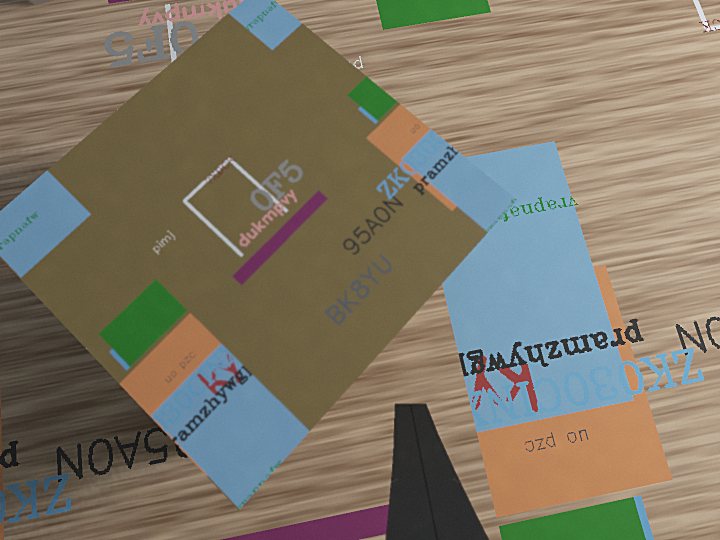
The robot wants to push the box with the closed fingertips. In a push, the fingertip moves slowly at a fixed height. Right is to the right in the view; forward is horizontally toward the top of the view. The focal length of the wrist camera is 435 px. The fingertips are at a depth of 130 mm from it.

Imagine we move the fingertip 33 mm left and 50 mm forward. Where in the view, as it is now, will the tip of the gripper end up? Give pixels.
(302, 251)

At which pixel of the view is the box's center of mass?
(281, 258)

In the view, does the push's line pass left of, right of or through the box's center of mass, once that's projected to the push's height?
Right of it

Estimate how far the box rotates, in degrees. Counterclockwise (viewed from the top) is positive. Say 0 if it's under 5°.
8

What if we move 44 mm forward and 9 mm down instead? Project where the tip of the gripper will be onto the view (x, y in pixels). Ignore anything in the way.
(403, 276)

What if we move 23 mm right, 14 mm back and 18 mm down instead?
(474, 452)

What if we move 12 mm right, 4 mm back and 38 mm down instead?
(428, 413)

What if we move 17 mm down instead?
(403, 409)

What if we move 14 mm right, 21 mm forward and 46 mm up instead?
(501, 338)

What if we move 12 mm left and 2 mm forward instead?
(368, 408)

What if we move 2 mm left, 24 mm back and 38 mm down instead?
(393, 469)
